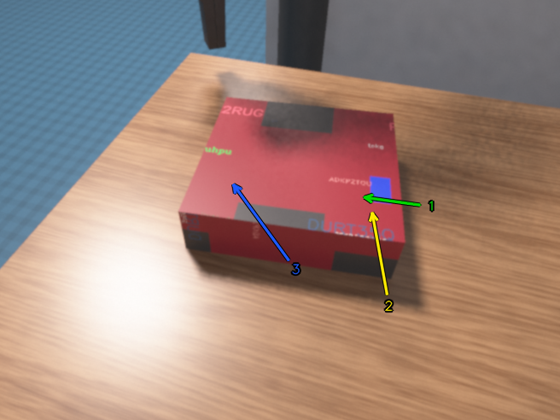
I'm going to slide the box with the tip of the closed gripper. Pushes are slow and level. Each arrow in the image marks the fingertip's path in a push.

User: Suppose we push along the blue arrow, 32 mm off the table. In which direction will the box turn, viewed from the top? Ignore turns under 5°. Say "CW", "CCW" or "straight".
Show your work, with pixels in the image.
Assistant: The push goes from (288, 259) to (233, 185).
In the image, it goes mostly up.
The center of mass is at (297, 175). Projected to the push's height, it's at (299, 160).
The push's line passes left of the center of mass.
Pushing up, left of the center of mass, turns it clockwise.
Answer: CW
